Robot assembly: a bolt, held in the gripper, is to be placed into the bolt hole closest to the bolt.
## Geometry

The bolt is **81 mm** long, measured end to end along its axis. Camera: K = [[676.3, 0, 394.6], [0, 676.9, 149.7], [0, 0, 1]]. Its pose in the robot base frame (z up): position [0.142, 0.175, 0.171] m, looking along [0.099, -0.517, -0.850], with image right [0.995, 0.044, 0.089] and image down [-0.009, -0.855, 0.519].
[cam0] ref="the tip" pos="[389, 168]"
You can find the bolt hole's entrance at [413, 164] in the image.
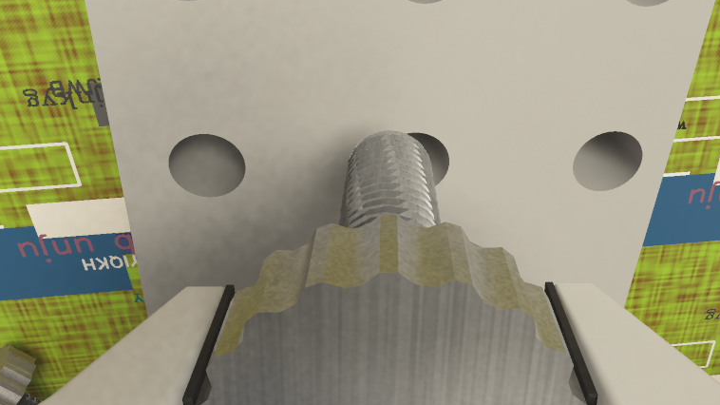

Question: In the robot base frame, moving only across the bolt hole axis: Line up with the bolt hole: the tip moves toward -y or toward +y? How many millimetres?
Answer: -y, 16 mm
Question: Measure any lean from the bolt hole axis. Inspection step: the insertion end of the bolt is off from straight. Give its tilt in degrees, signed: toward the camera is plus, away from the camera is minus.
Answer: -9.5°
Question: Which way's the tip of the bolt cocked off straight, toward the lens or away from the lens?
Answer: Away
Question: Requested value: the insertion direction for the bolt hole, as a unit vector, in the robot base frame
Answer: [0.00, 0.00, -1.00]
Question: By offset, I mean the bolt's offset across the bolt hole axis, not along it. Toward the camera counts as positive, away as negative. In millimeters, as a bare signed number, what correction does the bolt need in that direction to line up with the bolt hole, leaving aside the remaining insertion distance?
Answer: -18
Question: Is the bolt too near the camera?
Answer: Yes
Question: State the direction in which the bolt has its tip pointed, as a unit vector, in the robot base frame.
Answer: [0.08, -0.15, -0.99]
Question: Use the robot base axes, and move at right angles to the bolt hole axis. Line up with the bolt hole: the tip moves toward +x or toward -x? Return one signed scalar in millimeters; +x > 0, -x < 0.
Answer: 10
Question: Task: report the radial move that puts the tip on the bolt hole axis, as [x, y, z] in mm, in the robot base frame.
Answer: [9.6, -16.0, 0.0]
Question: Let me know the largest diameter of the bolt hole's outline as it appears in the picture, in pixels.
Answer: 73 px
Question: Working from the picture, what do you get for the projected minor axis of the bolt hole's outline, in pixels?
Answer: 60 px
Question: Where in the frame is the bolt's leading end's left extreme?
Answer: [351, 174]
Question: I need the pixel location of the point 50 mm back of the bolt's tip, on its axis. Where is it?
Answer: [390, 292]
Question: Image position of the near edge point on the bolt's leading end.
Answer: [382, 132]
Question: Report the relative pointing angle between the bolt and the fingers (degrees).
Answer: 0.0 deg
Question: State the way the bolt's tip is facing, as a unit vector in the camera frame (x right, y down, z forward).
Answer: [-0.01, -0.38, 0.92]
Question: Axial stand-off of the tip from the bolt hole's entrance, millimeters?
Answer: 27 mm
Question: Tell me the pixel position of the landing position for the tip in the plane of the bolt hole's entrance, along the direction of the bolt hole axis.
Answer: [381, 113]
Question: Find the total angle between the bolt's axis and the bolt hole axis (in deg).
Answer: 9.9 deg
